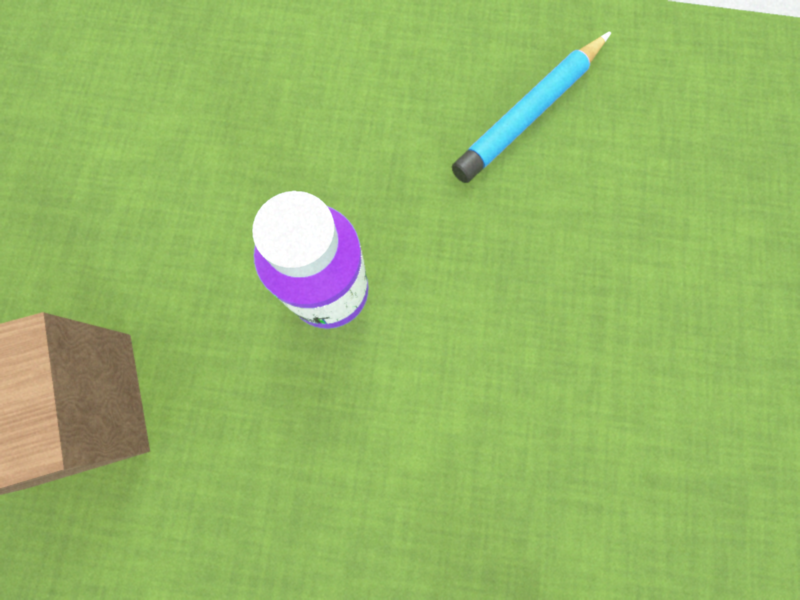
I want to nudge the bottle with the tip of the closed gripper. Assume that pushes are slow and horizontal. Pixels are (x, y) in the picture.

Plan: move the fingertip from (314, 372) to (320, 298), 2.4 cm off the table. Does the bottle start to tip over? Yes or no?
No
